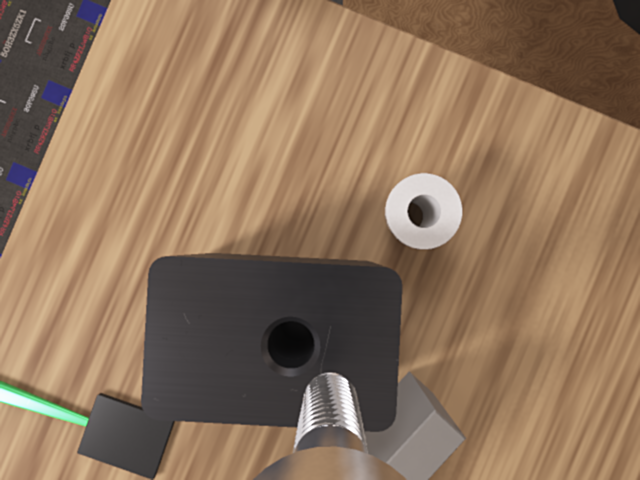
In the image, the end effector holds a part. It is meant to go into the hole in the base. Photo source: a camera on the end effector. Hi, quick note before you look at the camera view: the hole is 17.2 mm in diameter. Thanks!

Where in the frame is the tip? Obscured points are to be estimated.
(330, 398)
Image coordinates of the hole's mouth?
(290, 346)
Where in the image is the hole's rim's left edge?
(266, 343)
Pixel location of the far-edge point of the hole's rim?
(287, 370)
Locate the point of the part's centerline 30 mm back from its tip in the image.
(330, 456)
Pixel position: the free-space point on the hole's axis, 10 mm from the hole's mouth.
(287, 355)
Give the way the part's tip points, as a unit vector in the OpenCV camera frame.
[0.02, 0.04, 1.00]
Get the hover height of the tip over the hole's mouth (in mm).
20 mm
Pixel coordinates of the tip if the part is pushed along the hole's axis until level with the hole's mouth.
(329, 373)
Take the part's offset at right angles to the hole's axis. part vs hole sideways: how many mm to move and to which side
15 mm, left
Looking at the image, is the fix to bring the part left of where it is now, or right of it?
The fix is to bring it left.
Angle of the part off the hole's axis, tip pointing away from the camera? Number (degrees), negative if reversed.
1.8
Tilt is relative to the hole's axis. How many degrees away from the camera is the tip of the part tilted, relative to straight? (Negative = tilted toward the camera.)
1.8°
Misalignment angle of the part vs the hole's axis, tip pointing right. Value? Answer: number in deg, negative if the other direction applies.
1.2
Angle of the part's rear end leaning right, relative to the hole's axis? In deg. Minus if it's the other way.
-1.2
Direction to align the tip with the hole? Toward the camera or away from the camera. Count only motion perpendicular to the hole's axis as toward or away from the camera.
Toward
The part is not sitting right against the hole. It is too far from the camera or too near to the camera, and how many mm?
Too far from the camera, by 8 mm.
